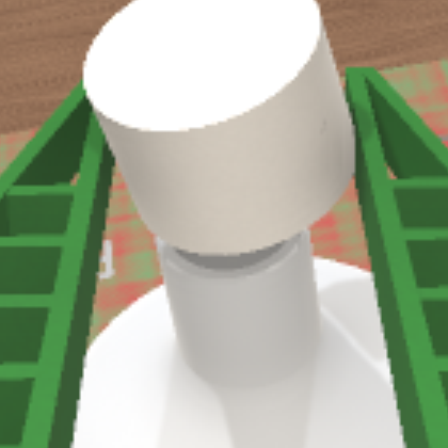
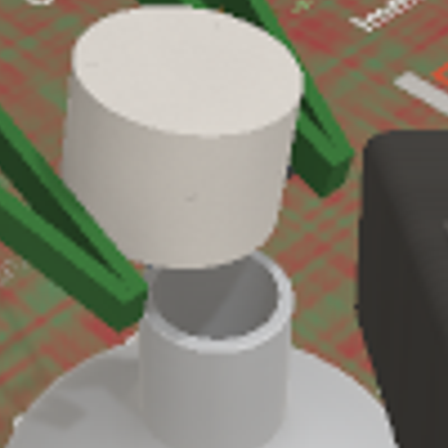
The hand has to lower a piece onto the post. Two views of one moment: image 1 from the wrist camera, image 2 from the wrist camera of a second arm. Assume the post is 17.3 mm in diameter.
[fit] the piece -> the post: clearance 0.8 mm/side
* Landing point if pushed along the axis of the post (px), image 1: (258, 251)
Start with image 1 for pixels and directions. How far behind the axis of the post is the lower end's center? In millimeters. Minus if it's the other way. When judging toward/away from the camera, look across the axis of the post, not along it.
-5.0
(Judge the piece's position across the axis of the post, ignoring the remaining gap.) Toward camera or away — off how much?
5.0 mm toward the camera.
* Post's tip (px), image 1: (230, 221)
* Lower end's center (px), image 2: (168, 198)
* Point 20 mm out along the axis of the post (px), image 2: (219, 157)
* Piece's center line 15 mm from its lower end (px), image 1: (206, 60)
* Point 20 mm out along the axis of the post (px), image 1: (207, 86)
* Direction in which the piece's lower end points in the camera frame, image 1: [0.26, 0.78, 0.56]
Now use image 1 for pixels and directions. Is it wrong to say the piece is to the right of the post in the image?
No
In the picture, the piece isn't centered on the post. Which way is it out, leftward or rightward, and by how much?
Rightward, 2.6 mm
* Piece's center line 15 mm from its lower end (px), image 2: (185, 84)
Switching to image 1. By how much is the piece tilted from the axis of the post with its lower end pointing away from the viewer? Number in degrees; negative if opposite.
-1
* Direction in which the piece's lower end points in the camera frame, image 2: [-0.10, 0.84, 0.54]
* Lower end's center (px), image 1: (245, 168)
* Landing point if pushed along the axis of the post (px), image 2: (167, 280)
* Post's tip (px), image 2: (215, 292)
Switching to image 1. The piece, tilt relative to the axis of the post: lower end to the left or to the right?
Right
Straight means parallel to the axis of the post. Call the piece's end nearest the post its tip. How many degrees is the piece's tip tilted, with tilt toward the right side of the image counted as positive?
8°
